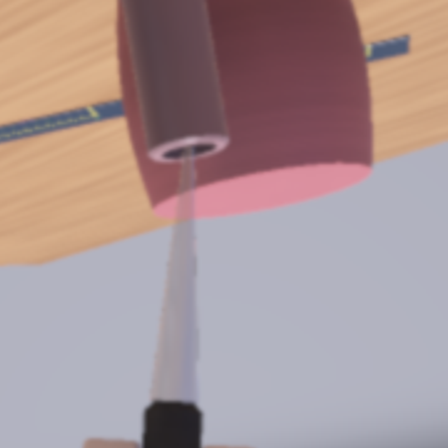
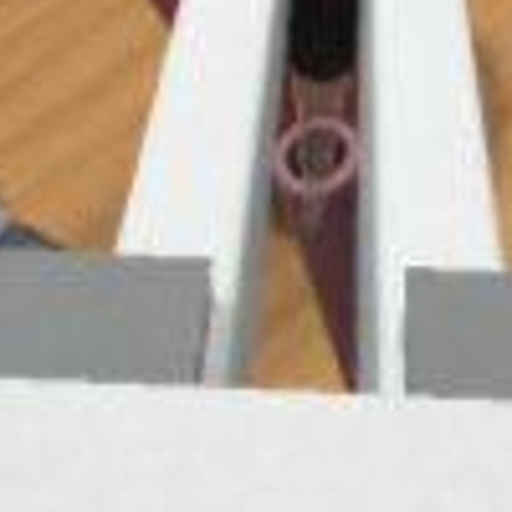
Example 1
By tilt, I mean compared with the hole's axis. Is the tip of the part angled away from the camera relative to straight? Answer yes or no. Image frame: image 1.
yes
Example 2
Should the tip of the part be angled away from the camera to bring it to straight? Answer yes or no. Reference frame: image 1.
no
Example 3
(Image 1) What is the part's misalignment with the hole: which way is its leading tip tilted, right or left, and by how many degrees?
Right, 13 degrees
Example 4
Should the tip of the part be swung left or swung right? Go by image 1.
It should be swung left.
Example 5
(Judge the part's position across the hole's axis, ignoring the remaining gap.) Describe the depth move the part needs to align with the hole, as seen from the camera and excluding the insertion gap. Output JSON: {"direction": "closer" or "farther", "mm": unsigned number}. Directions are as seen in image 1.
{"direction": "farther", "mm": 9.7}
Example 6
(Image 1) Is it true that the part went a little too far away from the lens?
No
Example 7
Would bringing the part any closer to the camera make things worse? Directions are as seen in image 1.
Yes
